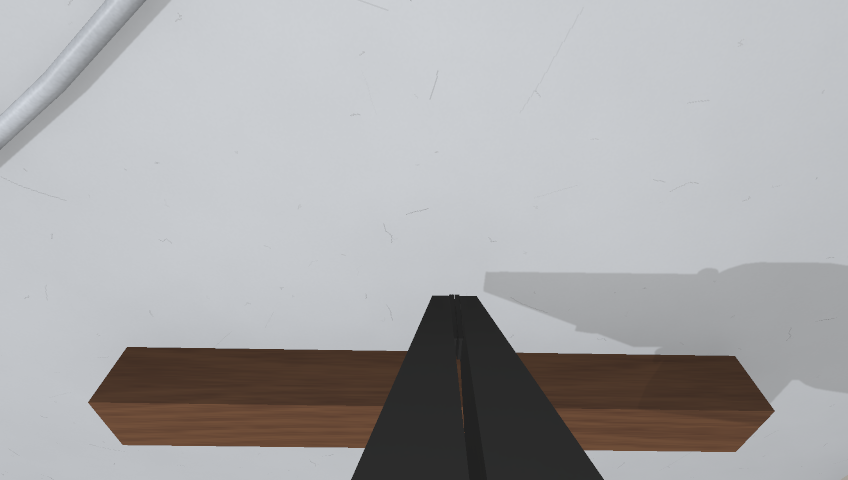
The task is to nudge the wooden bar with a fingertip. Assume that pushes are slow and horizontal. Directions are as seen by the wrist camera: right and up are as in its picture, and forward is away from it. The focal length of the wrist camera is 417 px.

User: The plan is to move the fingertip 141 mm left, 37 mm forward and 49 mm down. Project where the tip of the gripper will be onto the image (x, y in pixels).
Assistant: (85, 414)

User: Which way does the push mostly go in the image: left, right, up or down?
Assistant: left

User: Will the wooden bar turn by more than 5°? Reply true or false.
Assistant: true
